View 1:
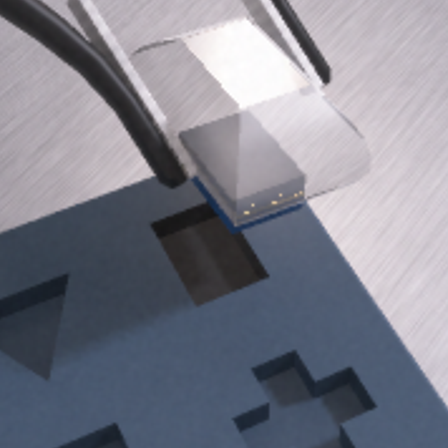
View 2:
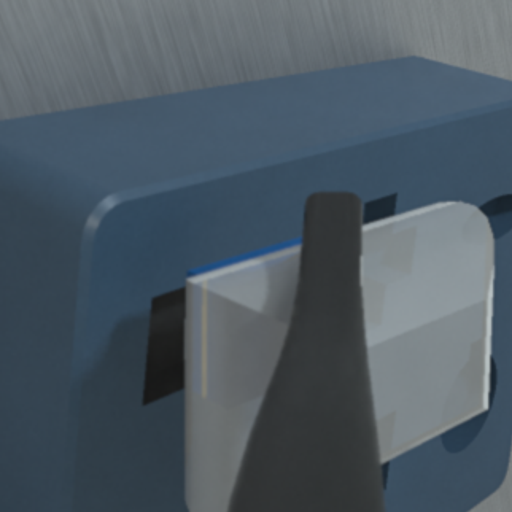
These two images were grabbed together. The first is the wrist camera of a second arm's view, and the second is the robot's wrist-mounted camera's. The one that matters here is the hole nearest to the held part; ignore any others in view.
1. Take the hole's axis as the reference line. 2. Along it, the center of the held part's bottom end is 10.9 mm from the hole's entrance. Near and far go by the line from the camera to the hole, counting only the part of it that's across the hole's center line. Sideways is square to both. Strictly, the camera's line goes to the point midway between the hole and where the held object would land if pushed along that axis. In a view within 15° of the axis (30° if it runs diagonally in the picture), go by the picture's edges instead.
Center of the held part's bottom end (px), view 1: [239, 188]
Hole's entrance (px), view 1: [208, 249]
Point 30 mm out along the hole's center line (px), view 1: [206, 151]
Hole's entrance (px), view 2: [205, 330]
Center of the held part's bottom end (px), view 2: [249, 304]
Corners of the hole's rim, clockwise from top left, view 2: [151, 297], [263, 260], [253, 359], [141, 406]
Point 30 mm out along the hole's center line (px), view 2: [368, 410]
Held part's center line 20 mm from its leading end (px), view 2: [353, 351]
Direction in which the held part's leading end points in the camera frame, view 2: [-0.71, -0.12, 0.69]
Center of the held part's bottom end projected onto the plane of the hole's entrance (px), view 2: [193, 279]
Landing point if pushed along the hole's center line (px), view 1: [239, 222]

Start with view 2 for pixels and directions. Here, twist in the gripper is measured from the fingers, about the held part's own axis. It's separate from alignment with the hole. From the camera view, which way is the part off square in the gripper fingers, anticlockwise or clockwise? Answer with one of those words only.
clockwise

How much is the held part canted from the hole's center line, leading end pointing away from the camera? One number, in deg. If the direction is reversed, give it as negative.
8.1

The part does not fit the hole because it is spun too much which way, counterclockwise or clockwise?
counterclockwise

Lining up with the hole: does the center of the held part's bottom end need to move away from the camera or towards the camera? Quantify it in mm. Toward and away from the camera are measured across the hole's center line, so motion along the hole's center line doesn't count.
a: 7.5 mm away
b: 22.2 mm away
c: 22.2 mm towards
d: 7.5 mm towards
a

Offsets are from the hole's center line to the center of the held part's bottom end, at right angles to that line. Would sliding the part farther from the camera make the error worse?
No

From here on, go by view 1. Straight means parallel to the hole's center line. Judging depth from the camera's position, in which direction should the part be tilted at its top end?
Toward the camera's position

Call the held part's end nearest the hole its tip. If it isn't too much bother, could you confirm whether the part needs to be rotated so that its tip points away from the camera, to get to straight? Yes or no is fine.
Yes

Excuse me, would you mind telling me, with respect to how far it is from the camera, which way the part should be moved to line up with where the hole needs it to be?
Nearer the camera

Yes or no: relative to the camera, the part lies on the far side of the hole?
Yes
